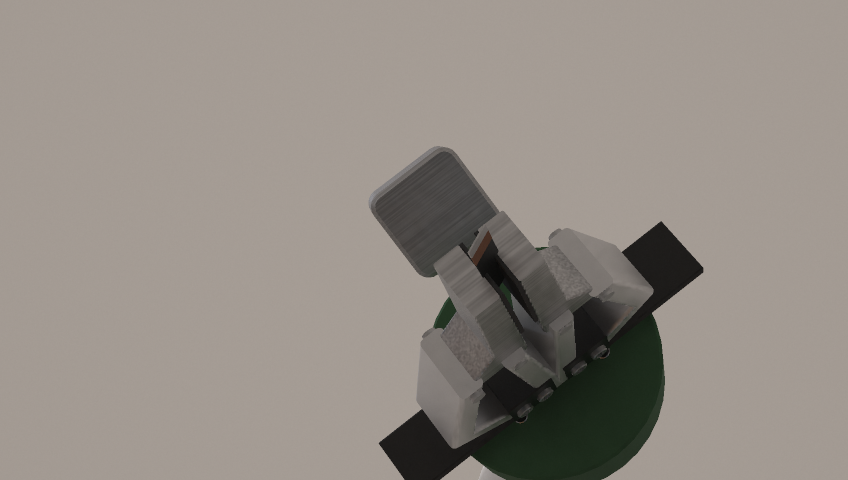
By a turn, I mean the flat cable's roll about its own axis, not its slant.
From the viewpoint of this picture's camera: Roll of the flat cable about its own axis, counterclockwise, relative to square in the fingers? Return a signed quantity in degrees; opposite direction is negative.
23
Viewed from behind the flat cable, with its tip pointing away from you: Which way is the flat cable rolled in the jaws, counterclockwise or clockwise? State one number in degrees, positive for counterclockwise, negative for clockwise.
-23
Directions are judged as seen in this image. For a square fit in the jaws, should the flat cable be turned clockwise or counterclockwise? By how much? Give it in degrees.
Clockwise, 23 deg
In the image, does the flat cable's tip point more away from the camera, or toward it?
Toward
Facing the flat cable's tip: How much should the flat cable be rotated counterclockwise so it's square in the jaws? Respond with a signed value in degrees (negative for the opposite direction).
-23
